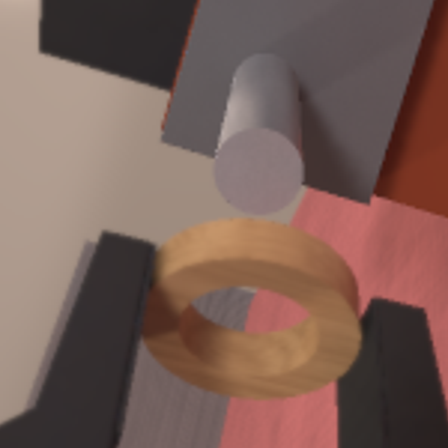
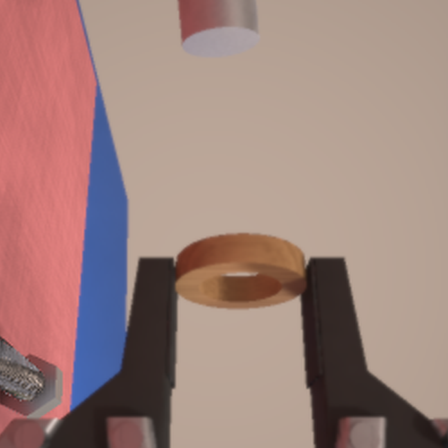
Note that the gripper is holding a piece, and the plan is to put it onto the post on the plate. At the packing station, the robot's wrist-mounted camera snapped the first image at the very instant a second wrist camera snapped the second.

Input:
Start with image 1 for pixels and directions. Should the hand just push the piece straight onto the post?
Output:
Not yet. Swing the piece's tail end 26° nearer to the camera, pivoting on its leading end. Move the piece 0.7 mm further from the camera. Then slide it straight on.
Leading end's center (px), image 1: [251, 290]
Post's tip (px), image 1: [258, 171]
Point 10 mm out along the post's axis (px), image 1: [256, 194]
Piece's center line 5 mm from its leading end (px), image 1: [248, 328]
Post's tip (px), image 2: [220, 43]
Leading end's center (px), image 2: [240, 261]
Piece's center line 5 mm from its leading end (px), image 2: [240, 285]
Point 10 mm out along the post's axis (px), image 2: [225, 96]
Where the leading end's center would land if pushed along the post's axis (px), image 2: [219, 44]
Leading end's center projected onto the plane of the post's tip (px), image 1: [260, 167]
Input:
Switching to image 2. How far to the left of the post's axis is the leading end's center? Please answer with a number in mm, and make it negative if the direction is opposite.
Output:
0.2
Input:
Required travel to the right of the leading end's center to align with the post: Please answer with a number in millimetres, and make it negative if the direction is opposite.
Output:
0.2
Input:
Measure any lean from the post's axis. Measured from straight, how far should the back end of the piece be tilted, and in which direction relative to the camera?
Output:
25°, away from the camera
